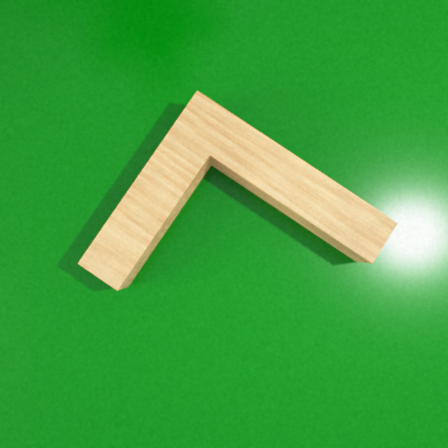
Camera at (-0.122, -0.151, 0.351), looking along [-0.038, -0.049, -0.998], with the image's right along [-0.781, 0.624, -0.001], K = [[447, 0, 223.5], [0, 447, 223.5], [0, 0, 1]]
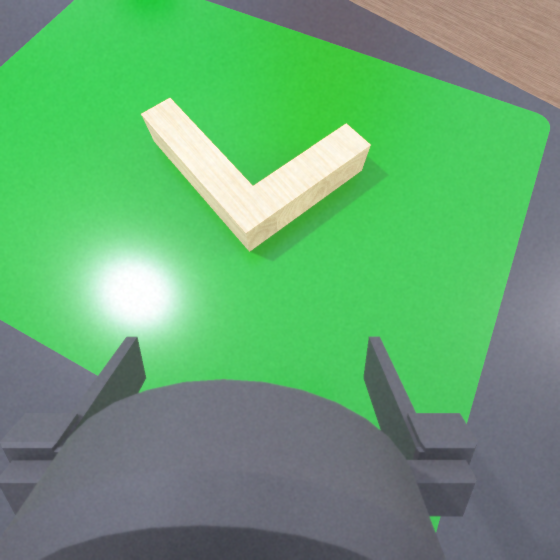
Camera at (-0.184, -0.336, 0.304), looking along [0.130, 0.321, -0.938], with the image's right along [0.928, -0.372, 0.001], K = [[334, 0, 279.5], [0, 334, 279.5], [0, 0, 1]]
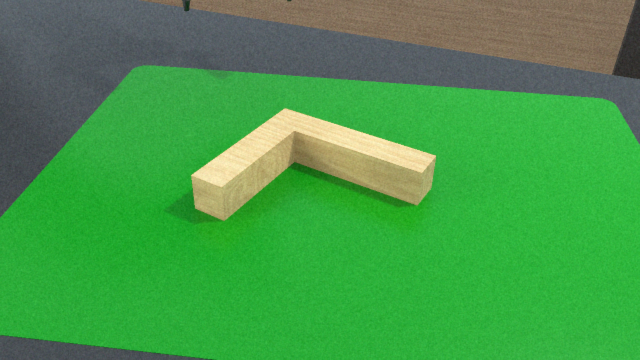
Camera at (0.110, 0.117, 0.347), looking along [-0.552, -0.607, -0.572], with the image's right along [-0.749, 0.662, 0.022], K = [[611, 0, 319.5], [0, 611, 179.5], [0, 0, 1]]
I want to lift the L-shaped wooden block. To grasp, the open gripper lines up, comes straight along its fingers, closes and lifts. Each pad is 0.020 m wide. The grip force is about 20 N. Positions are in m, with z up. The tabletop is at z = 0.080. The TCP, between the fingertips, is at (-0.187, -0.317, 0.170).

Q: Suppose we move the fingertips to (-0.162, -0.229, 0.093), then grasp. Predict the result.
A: It slips out as the fingers close.

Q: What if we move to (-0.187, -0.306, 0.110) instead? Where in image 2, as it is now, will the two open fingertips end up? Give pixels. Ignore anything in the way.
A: (178, 352) and (331, 352)

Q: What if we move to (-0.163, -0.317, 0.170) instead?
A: (201, 333) and (419, 333)

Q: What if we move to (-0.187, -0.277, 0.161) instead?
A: (129, 277) and (322, 278)

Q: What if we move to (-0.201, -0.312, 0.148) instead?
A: (130, 364) and (322, 364)

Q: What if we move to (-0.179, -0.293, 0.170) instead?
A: (149, 296) and (358, 296)

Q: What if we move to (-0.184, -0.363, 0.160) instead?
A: (191, 472) and (422, 472)

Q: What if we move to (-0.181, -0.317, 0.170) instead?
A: (156, 351) and (378, 351)
